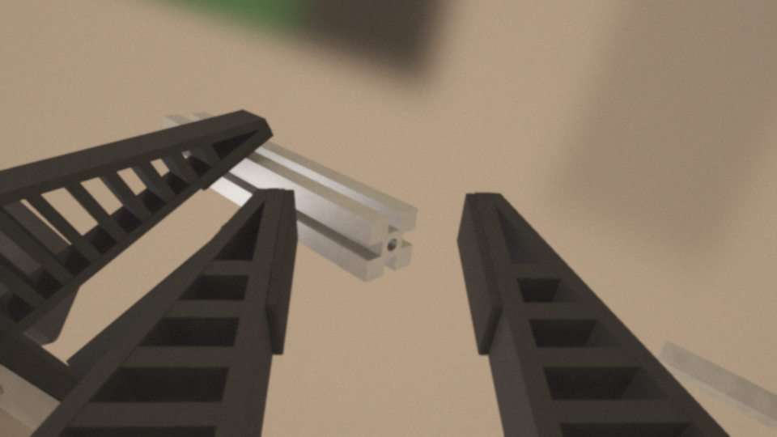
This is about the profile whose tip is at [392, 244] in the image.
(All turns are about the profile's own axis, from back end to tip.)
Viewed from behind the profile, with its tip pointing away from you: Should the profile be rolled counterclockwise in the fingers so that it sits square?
no

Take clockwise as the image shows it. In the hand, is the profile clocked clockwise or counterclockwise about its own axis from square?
clockwise

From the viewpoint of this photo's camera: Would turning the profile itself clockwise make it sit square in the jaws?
no
